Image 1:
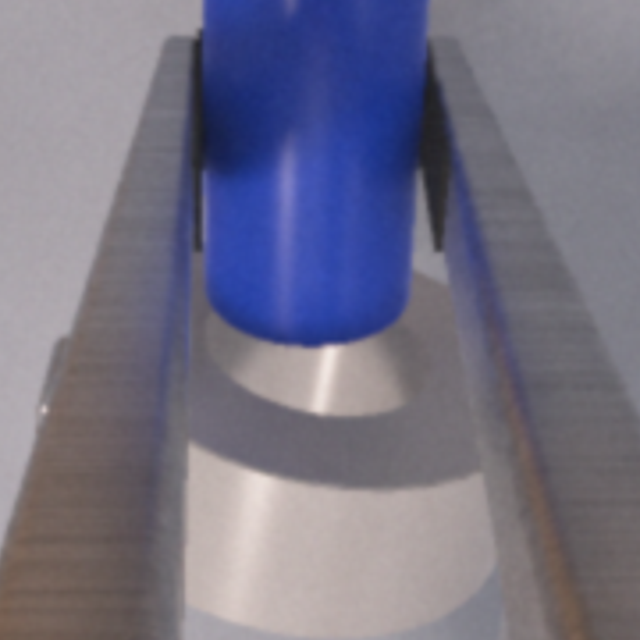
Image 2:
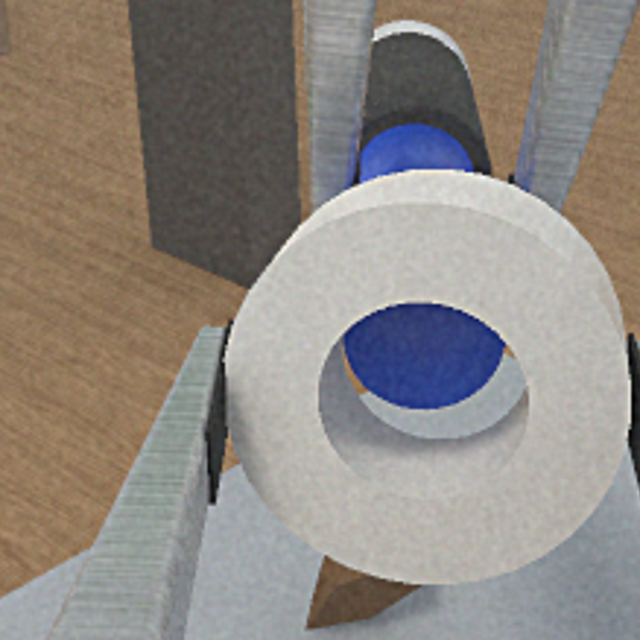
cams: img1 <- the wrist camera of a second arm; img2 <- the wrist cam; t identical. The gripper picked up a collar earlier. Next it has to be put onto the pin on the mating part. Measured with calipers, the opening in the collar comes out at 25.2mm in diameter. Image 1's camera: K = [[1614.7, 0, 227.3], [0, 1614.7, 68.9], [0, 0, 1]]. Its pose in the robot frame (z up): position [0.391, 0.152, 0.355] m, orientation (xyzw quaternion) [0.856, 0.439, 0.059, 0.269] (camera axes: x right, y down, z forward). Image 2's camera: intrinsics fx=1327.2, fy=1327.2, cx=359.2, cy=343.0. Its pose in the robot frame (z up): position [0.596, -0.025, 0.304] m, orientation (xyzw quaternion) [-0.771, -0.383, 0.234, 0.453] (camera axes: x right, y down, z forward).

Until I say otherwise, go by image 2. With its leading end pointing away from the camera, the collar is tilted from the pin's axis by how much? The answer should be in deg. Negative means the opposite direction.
7
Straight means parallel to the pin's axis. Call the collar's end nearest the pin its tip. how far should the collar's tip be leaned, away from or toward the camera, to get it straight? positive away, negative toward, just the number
-7°
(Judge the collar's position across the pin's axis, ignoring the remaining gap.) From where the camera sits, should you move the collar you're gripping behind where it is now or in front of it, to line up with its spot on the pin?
Behind
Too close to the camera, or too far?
Too close.
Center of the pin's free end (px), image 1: (307, 284)
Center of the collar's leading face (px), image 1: (317, 347)
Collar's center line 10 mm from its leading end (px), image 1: (302, 422)
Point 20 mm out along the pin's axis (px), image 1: (303, 428)
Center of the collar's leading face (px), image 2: (437, 351)
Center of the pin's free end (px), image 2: (424, 338)
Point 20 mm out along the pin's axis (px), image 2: (429, 407)
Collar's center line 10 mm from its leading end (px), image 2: (429, 378)
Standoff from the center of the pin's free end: 0.72 cm
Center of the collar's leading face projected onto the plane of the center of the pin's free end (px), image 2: (435, 328)
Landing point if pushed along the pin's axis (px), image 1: (319, 293)
